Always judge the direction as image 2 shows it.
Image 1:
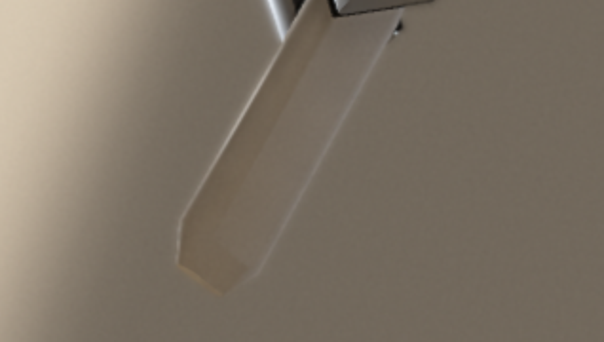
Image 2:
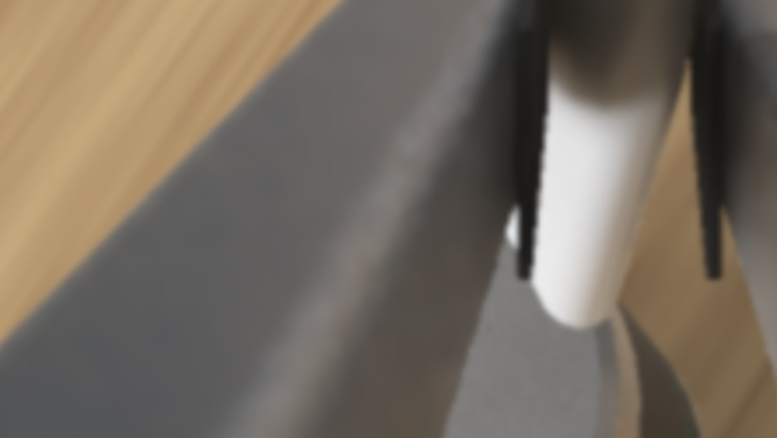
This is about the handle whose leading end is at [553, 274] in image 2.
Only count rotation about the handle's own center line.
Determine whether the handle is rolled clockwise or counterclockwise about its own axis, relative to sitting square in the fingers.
Counterclockwise
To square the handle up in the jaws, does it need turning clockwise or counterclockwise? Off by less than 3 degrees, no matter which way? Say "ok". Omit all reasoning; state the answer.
Clockwise
